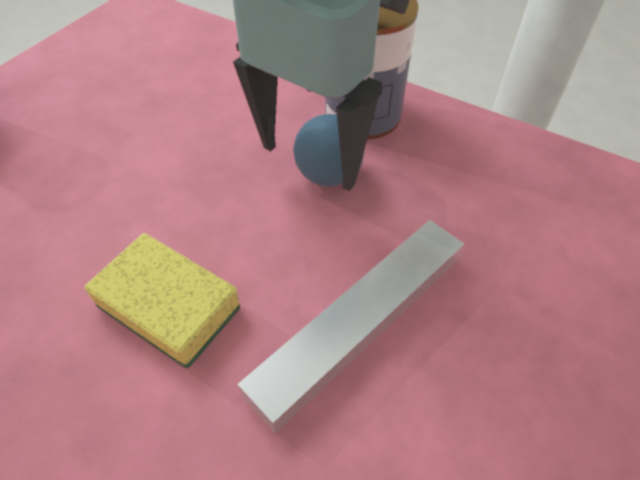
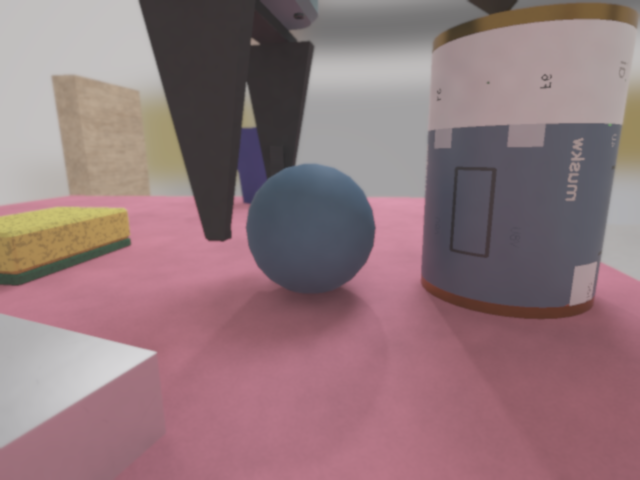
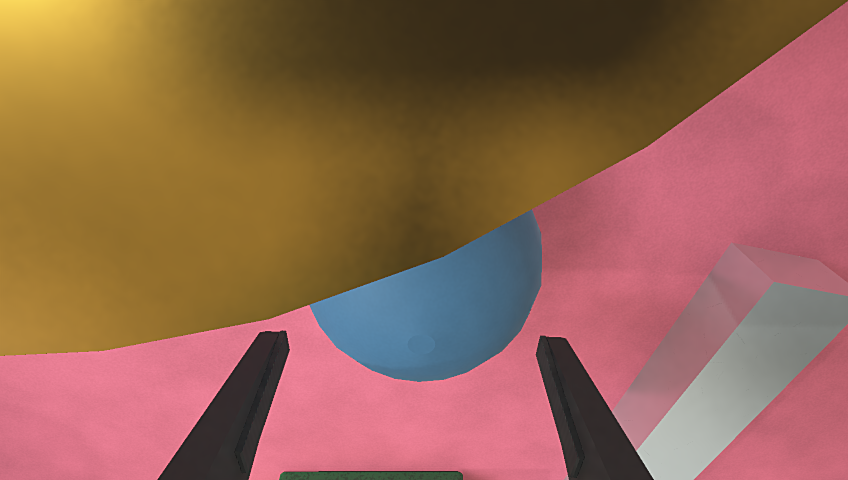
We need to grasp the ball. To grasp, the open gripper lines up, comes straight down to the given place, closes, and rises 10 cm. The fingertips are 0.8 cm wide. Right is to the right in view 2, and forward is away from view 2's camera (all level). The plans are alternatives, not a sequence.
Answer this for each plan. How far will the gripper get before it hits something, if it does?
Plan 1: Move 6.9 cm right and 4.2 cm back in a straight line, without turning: About 2.2 cm
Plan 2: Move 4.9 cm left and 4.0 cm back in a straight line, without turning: All the way
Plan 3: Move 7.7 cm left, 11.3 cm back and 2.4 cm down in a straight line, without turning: About 6.1 cm
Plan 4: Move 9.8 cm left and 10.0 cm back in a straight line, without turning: All the way
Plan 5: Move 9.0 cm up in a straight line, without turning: All the way
